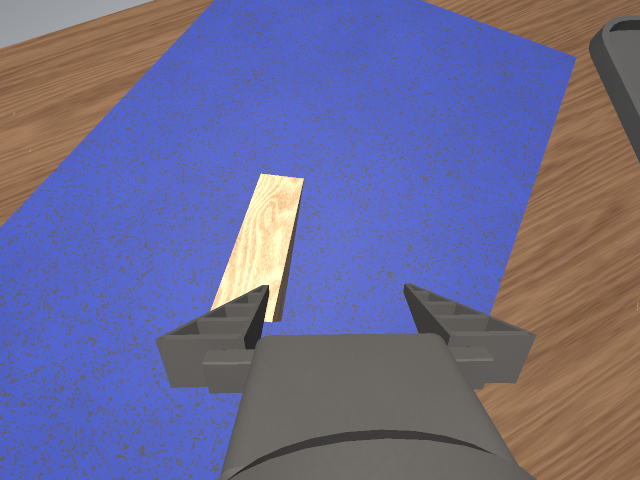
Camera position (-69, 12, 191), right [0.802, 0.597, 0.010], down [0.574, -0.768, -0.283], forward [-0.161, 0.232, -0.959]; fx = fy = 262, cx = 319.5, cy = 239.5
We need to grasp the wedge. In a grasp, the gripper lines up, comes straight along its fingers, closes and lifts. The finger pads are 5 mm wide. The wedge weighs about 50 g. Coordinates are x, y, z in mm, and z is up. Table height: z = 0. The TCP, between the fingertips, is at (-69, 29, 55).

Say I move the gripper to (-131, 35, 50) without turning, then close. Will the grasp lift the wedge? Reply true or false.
false

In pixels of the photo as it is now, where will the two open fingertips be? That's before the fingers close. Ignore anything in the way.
(194, 216) and (315, 216)

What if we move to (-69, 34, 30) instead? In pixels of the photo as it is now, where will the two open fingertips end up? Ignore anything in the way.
(281, 286) and (395, 285)

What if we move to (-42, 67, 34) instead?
(350, 268) and (463, 267)

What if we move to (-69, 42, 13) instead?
(292, 280) and (393, 279)

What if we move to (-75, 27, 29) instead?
(267, 291) and (380, 290)

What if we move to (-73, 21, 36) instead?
(261, 300) and (380, 298)
